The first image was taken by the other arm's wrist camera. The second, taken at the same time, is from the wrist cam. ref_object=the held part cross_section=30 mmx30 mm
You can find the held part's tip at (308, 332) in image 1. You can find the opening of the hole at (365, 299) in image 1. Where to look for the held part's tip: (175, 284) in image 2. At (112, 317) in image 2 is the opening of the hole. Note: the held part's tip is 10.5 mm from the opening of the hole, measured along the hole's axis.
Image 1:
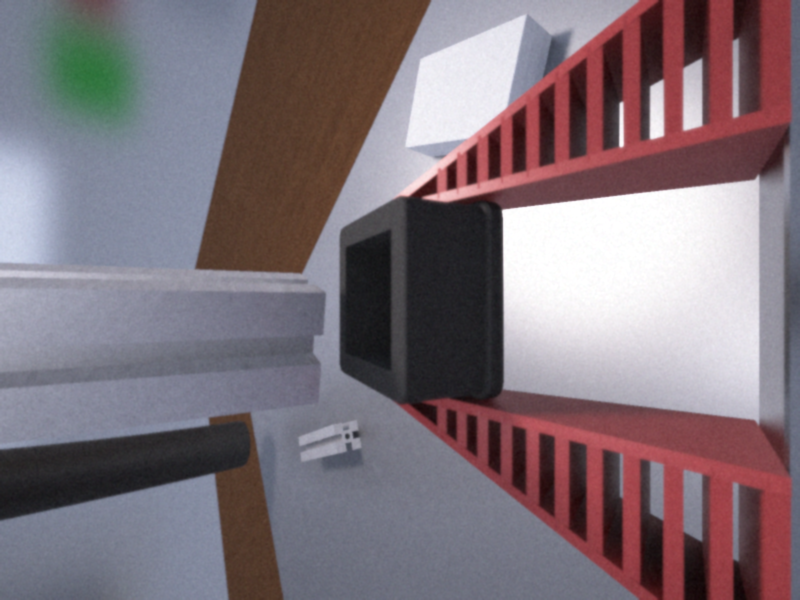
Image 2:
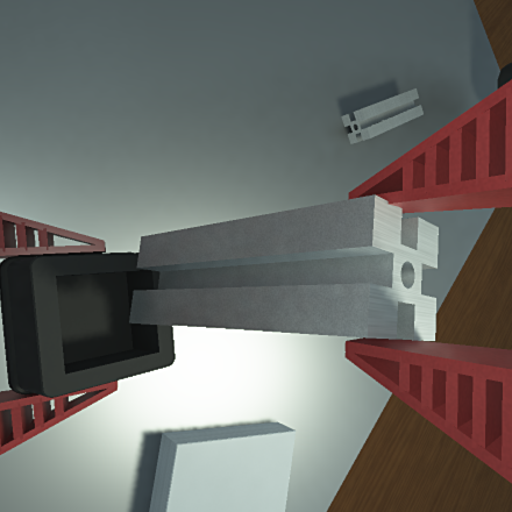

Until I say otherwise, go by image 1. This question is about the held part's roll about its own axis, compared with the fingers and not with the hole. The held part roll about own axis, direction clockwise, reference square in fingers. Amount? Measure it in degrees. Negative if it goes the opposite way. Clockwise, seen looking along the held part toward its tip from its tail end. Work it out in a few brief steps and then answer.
Across its tip, its midline runs from (305, 380) to (311, 281)
Square in the fingers, that would run from (306, 382) to (309, 281)
So it's rolled about 8° clockwise
Answer: 8
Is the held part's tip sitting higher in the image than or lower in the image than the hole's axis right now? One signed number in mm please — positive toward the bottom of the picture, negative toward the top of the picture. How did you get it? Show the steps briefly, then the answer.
Tip at (308, 332), hole at (365, 299)
Gap along the axis ≈ 10.5 mm
Pushed straight in, it lands at (342, 331)
Its miss has a component of 30.3 px toward the bottom of the picture
Scale that way ≈ 3.54 px/mm
Offset = 30.3 / 3.54 = 8.6 mm
Answer: 8.6
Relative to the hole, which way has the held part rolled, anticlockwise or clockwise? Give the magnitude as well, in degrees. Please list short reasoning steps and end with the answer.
Across its tip, its midline runs from (305, 380) to (311, 281)
Matched to the hole, that would run from (308, 383) to (308, 281)
So it's rolled about 13° clockwise
Answer: Clockwise, 13°
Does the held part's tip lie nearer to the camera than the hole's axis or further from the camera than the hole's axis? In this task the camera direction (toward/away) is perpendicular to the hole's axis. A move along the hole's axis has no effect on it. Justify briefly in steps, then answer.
Image 1: tip at (308, 332), hole at (365, 299)
Image 2: tip at (175, 284), hole at (112, 317)
Let g be the gap along the axis, d the offset away from image 1's camera, and s the offset downward in image 1
s ≈ 8.6 mm
In image 1 it looks 16.6 mm out along the axis: 0.93 g + 0.36 d - 0.02 s = 16.6
In image 2 it looks 19.3 mm out along the axis: 0.42 g + 0.88 d - 0.21 s = 19.3
Solving: g = 10.7 mm, d = 18.9 mm
Answer: Further
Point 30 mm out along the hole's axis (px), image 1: (239, 299)
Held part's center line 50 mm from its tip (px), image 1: (90, 340)
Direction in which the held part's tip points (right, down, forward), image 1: [0.88, 0.00, 0.47]
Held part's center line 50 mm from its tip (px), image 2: (266, 280)
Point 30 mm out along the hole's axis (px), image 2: (158, 318)
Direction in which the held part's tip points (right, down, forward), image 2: [-0.80, 0.05, 0.59]
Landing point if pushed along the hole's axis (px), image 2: (160, 285)
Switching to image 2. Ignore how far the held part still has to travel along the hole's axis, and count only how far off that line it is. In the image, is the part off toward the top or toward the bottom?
Top
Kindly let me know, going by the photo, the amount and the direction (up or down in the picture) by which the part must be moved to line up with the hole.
Down, 11.5 mm
